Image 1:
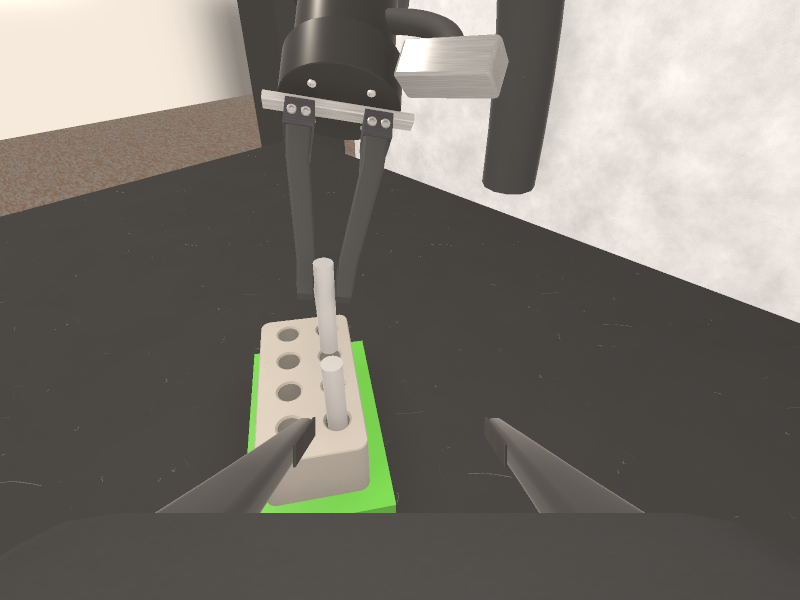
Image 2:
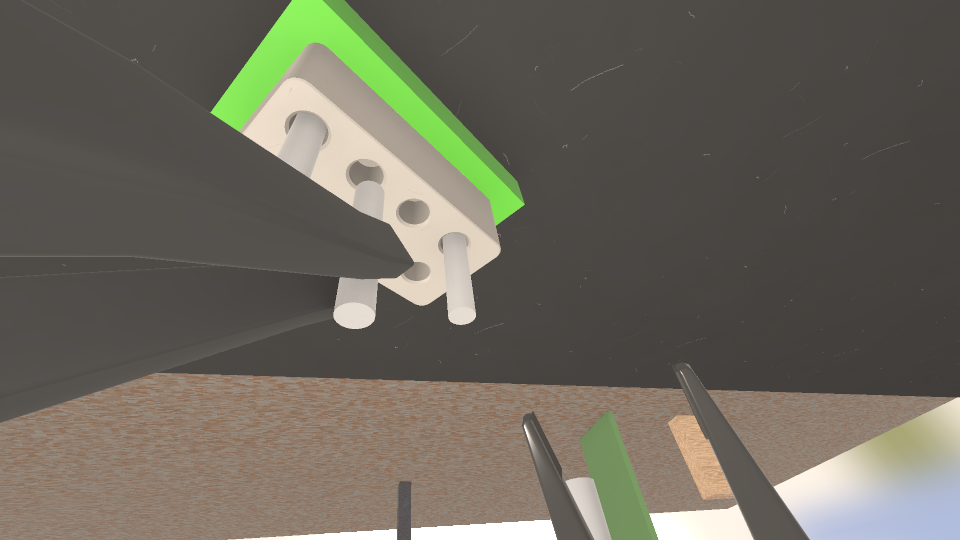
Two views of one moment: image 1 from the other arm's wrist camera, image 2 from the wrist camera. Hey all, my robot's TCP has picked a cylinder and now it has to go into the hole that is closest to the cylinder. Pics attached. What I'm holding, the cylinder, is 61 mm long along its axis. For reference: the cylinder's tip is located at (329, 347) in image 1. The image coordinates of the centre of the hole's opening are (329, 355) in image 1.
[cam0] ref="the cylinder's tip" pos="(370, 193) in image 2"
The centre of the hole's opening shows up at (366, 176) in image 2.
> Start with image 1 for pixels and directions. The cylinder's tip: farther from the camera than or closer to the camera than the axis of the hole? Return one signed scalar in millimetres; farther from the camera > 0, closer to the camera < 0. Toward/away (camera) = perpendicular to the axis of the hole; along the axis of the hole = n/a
-2.7

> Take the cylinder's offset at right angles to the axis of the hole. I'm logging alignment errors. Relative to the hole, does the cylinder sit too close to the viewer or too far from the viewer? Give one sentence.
It sits too close to the viewer.

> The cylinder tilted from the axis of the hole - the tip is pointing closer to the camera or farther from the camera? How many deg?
0°

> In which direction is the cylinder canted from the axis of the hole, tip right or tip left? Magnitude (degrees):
2° left

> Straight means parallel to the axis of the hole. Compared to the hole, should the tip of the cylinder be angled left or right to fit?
Right.

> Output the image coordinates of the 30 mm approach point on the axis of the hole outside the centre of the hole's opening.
(325, 318)

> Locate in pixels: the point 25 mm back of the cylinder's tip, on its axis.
(326, 316)

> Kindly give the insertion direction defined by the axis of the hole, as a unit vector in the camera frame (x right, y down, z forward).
[-0.02, 0.80, 0.60]

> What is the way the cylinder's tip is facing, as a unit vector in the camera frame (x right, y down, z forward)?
[-0.04, 0.80, 0.59]

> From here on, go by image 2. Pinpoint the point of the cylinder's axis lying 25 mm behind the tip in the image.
(364, 233)

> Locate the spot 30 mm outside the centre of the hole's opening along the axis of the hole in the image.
(358, 224)

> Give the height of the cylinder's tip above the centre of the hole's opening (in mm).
8.6

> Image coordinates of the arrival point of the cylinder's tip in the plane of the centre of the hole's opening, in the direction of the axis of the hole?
(371, 181)

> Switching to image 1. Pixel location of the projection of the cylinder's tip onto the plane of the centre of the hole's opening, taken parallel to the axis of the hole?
(330, 358)
